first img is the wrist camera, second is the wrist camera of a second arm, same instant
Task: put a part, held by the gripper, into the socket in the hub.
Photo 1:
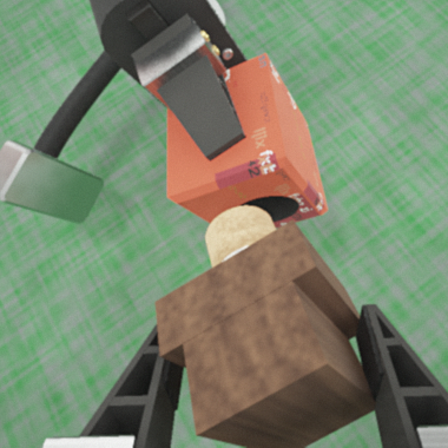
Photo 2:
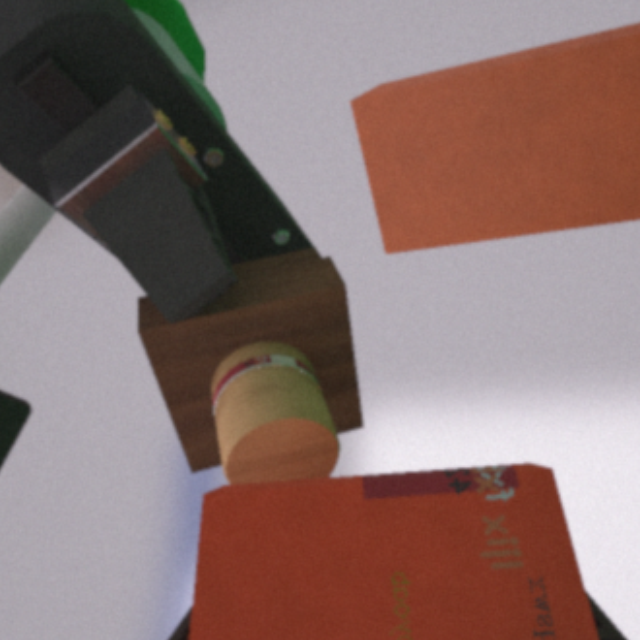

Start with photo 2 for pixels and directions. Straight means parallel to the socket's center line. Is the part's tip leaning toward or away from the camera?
It's leaning toward the camera.

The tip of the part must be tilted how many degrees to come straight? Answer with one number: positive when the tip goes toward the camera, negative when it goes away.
-18°

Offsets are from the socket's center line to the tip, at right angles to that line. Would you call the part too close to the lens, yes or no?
Yes

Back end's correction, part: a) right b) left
a

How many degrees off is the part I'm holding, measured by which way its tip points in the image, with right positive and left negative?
12°
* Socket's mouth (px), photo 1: (267, 210)
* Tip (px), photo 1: (238, 229)
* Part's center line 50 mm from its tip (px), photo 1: (290, 383)
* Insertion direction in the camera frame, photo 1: [-0.13, -0.85, 0.52]
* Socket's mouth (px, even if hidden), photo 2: (400, 529)
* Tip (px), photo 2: (283, 462)
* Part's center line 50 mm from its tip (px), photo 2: (249, 328)
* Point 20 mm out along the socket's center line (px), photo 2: (391, 435)
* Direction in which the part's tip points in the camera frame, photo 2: [0.28, 0.57, -0.78]
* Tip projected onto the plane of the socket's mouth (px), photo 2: (282, 531)
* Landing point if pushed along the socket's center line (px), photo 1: (235, 193)

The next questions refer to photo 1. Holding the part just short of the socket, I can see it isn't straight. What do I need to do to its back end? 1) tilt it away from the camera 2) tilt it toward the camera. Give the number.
1
